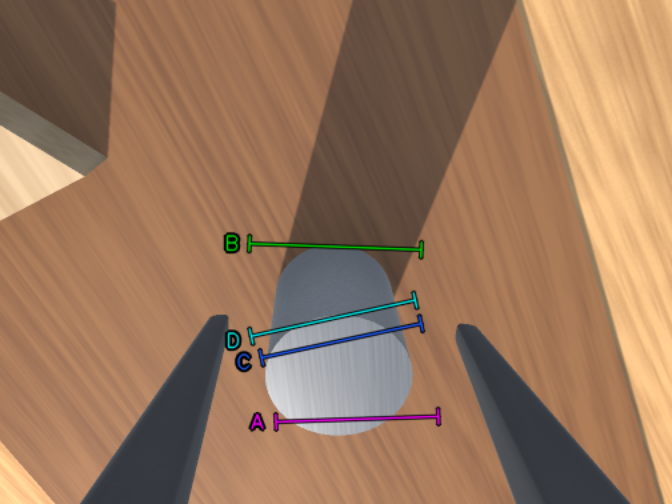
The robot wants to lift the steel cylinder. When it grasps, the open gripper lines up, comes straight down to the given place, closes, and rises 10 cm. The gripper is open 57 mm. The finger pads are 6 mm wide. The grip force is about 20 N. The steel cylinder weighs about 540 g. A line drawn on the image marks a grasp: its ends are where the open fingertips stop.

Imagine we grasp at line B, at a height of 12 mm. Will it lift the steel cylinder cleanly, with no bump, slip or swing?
No.
